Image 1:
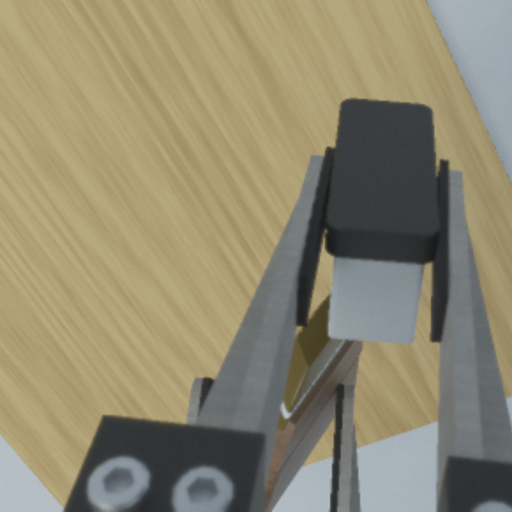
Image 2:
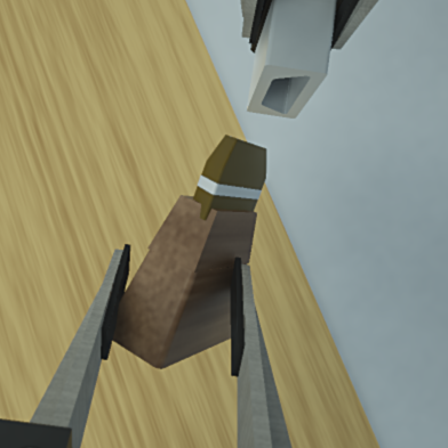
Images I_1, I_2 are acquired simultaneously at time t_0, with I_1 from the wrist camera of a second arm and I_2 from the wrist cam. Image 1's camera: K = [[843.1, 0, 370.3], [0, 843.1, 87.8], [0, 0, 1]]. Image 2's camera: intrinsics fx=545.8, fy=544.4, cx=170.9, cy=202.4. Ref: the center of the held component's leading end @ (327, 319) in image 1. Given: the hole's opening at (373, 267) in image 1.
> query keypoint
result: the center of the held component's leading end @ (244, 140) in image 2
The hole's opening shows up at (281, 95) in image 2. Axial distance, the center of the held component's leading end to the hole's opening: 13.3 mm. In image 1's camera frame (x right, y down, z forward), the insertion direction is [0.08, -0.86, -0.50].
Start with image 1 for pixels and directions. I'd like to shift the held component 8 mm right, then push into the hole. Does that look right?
Not yet. Swing the held component's tail end 11 degrees right and 16 degrees closer to the camera, pivoting on its tip. Turn it 27 degrees clockwise, as seen from its tail end. Then make that move, and slide it straight in.
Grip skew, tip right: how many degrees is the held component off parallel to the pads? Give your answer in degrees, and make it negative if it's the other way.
13
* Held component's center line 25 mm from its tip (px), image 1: (302, 375)
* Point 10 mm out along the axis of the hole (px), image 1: (369, 308)
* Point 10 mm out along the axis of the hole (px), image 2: (276, 132)
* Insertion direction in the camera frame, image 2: [0.16, -0.98, 0.13]
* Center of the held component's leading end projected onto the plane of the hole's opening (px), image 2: (252, 90)
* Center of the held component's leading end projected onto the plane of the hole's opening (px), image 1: (331, 265)
